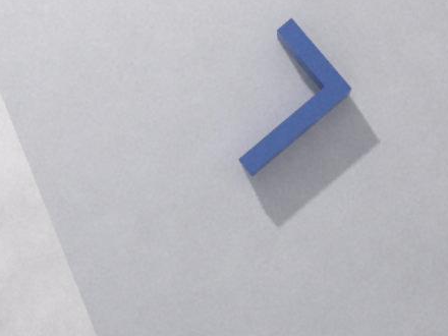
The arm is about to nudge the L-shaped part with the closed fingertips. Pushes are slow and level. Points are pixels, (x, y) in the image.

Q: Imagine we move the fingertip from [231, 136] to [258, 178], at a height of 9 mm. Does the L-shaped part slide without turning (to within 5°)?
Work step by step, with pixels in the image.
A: In the image, it goes mostly down.
The center of mass is at [299, 101].
The push's line passes left of the center of mass.
Pushing down, left of the center of mass, turns it counterclockwise.
Answer: No
